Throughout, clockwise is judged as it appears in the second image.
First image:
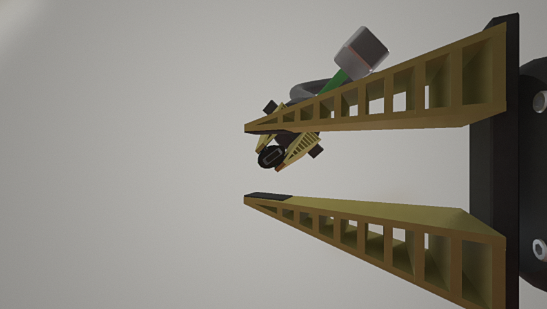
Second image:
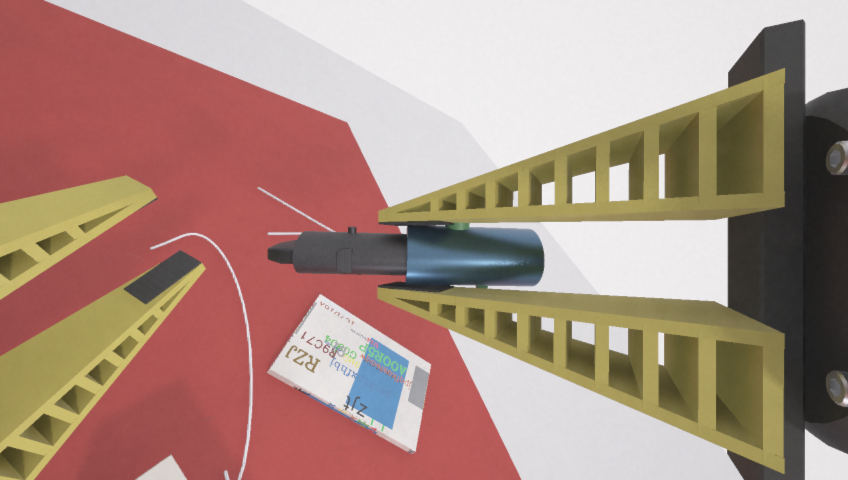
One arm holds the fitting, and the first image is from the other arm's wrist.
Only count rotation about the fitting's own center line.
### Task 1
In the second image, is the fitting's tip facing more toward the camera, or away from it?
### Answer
away
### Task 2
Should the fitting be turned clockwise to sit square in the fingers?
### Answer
yes
